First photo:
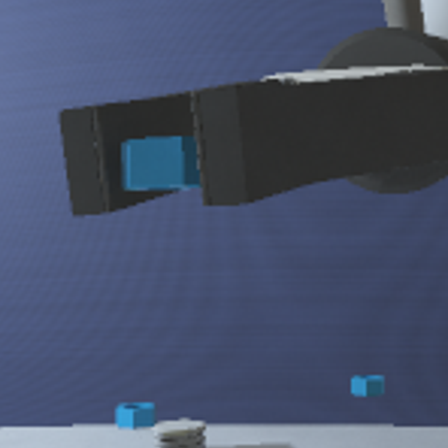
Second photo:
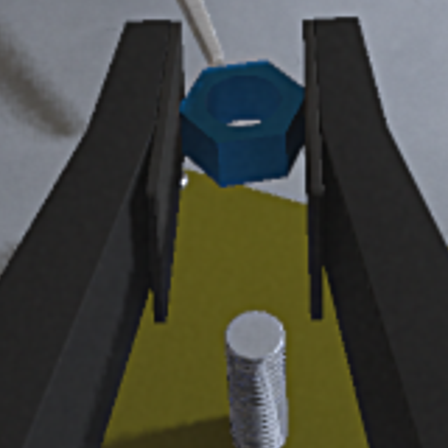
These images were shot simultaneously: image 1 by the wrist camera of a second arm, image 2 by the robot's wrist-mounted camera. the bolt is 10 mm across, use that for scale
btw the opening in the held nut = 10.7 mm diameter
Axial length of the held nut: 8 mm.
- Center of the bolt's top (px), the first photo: (179, 424)
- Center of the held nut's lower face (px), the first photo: (171, 188)
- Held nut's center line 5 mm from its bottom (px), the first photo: (170, 160)
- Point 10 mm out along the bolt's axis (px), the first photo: (177, 370)
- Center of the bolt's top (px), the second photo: (254, 334)
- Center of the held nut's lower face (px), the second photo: (246, 144)
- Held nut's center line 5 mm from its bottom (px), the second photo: (244, 118)
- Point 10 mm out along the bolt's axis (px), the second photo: (252, 294)
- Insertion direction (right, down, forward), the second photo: [0.01, 0.82, 0.57]
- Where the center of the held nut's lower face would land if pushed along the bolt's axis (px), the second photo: (255, 335)
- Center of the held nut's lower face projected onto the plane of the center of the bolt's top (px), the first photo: (179, 424)
